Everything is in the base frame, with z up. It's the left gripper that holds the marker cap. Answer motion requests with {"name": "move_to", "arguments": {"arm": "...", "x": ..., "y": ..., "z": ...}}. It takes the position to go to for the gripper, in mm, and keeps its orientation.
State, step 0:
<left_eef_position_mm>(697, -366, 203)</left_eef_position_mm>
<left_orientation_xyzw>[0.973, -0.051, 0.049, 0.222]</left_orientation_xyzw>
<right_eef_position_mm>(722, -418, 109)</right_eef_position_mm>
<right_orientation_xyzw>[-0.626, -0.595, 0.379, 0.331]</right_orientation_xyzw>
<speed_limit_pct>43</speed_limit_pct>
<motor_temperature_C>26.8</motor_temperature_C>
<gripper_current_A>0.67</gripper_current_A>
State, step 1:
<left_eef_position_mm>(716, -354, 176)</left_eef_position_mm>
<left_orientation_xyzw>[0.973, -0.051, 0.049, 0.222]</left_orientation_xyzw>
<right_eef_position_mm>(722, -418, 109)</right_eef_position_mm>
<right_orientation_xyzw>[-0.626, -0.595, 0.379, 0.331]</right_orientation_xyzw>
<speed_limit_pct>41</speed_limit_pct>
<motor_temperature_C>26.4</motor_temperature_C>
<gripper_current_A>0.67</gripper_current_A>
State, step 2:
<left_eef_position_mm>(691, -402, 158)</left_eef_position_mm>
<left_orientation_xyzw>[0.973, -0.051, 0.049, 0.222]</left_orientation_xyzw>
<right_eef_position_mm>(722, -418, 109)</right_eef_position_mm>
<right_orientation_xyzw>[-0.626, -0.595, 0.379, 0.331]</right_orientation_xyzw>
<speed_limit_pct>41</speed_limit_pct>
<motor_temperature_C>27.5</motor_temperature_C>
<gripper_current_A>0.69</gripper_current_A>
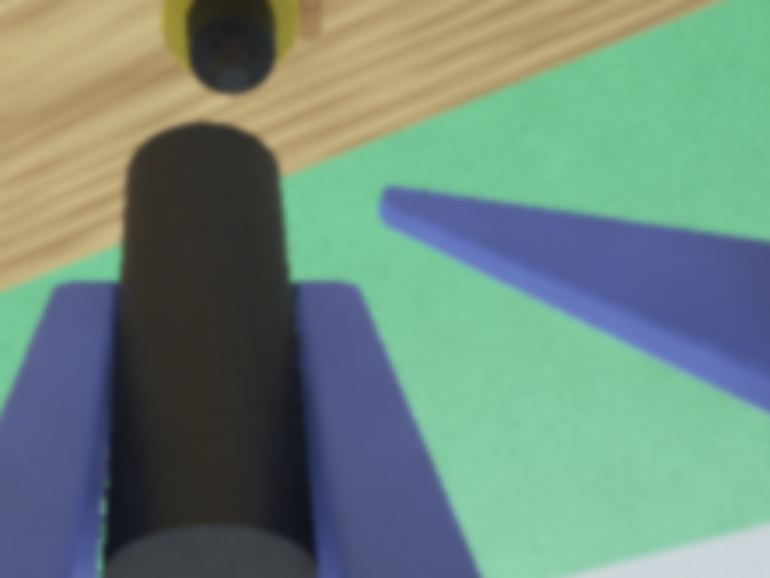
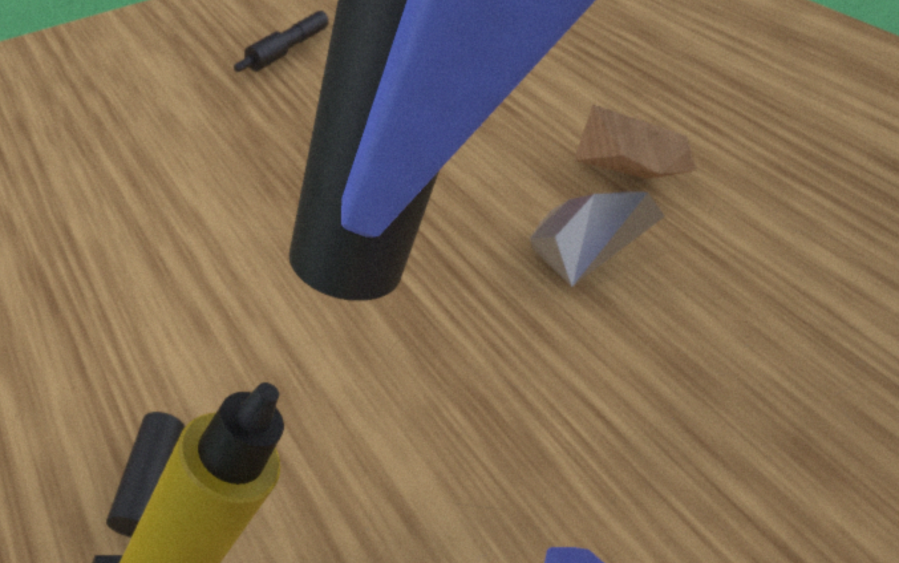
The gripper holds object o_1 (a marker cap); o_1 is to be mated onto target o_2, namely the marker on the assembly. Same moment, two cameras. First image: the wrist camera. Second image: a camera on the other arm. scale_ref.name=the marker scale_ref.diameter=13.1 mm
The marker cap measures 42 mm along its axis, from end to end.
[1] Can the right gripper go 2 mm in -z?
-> {"name": "move_to", "arguments": {"arm": "right", "x": 722, "y": -418, "z": 107}}
